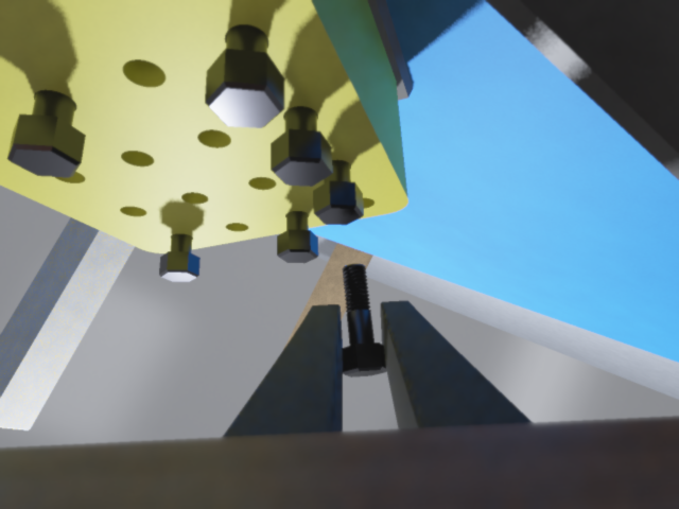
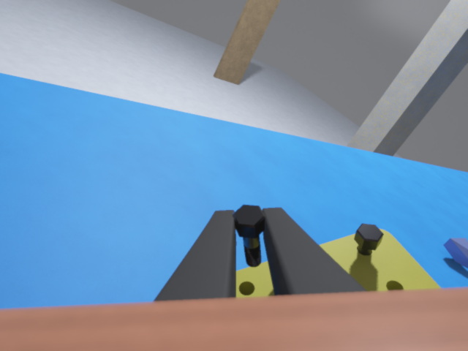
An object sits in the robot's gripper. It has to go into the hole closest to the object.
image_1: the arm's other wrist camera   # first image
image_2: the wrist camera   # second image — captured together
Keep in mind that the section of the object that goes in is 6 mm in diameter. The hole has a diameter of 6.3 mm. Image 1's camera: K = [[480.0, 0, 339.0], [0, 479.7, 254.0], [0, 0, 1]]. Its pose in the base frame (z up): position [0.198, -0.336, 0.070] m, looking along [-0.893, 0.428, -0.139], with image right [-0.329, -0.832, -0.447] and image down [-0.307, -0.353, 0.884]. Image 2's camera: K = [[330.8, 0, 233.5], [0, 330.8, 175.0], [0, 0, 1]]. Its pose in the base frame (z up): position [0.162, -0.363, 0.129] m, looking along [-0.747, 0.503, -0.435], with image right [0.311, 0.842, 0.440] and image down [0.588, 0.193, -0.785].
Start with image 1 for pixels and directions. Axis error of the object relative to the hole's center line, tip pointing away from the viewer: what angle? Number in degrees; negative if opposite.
2.0
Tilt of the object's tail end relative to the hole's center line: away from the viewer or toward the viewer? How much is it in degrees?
2.0 deg toward
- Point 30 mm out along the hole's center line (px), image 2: (244,239)
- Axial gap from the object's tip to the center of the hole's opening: 16.7 mm
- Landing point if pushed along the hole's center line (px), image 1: (350,205)
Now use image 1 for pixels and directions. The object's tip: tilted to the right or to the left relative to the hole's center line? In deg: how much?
2.8 deg left
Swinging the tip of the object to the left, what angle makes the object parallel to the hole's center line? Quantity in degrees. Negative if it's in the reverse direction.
-2.8
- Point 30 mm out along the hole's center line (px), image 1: (370,320)
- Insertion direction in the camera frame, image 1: [-0.04, -0.94, 0.34]
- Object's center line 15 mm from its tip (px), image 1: (360,327)
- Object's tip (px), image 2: (253,260)
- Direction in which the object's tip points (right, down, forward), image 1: [-0.09, -0.92, 0.37]
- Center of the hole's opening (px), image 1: (362,203)
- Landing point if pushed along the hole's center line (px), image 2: (254,286)
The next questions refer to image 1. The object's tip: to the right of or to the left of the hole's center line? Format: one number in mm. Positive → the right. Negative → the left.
-3.1
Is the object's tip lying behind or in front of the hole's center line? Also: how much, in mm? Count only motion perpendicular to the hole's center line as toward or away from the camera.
0.6 mm behind
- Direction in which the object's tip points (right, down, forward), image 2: [0.10, 0.75, 0.66]
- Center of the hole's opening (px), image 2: (246,288)
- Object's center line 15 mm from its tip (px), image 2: (250,235)
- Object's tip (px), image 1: (353,267)
